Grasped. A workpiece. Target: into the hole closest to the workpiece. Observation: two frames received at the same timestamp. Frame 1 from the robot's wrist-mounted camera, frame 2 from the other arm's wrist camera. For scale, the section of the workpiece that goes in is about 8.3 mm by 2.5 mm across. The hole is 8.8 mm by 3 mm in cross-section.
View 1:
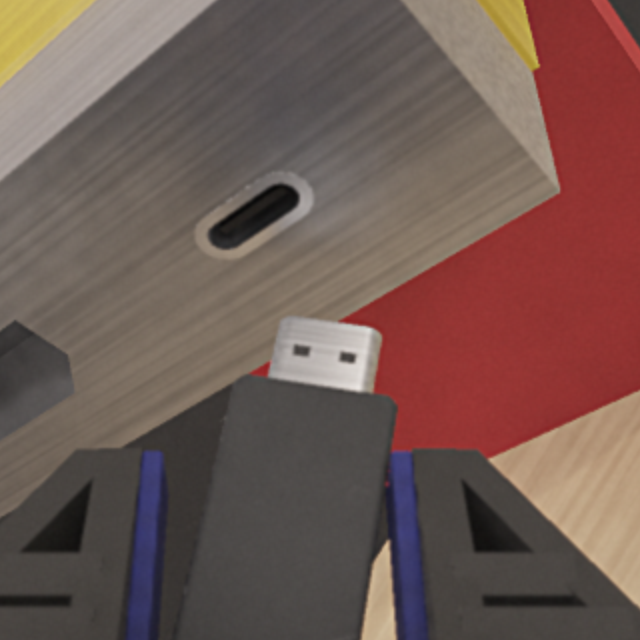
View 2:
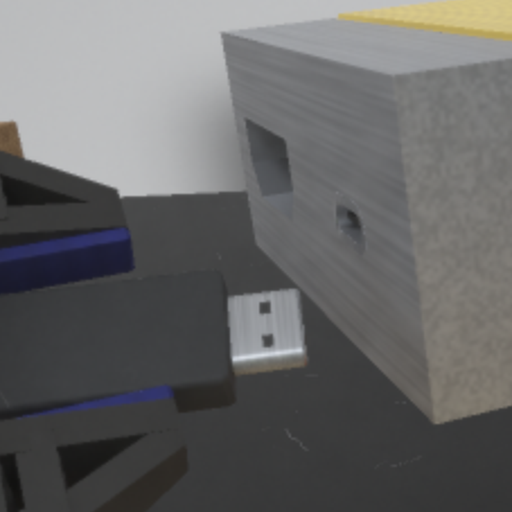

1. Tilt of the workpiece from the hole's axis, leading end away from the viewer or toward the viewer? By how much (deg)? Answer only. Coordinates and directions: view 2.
13° toward
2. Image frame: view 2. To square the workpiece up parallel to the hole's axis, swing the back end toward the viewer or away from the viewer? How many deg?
13° toward
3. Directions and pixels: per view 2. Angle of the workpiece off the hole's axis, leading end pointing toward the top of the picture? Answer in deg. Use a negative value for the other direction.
-4
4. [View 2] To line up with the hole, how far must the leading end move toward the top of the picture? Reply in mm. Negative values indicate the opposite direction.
8.8
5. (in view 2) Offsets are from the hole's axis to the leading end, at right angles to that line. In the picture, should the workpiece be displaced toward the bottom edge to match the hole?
No
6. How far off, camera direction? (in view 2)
2.0 mm too far from the camera.
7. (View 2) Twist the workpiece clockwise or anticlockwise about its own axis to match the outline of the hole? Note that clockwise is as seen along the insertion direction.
Anticlockwise
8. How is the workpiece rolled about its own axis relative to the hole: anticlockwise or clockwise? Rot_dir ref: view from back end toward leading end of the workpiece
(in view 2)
Clockwise
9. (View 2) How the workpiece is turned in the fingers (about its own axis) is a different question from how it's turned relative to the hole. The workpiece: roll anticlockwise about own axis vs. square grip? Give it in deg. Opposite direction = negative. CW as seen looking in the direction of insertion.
1
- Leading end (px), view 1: (331, 328)
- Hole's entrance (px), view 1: (252, 217)
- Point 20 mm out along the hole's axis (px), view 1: (249, 414)
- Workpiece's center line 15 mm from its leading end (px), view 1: (298, 493)
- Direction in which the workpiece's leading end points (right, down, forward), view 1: [0.19, -0.87, 0.46]
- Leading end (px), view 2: (303, 326)
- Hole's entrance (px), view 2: (348, 222)
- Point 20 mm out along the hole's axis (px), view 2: (132, 262)
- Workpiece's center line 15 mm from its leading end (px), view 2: (142, 347)
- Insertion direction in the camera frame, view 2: [0.92, -0.21, 0.34]
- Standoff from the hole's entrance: 5.9 mm
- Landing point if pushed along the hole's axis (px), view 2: (362, 313)
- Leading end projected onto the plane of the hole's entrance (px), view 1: (329, 277)
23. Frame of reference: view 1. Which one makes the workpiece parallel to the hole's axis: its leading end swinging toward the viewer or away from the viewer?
Away
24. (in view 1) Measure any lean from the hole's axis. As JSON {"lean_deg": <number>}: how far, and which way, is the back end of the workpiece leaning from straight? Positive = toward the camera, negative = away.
{"lean_deg": -8}
